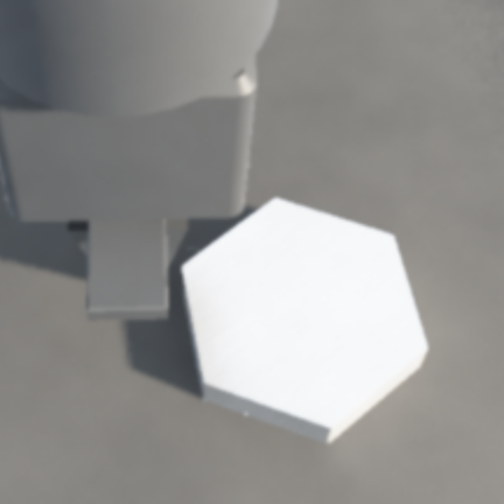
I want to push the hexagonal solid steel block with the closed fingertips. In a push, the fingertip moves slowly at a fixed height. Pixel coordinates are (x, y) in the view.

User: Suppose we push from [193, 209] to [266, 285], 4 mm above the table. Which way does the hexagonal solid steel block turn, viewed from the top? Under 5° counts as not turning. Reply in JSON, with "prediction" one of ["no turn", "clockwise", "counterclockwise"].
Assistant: {"prediction": "no turn"}
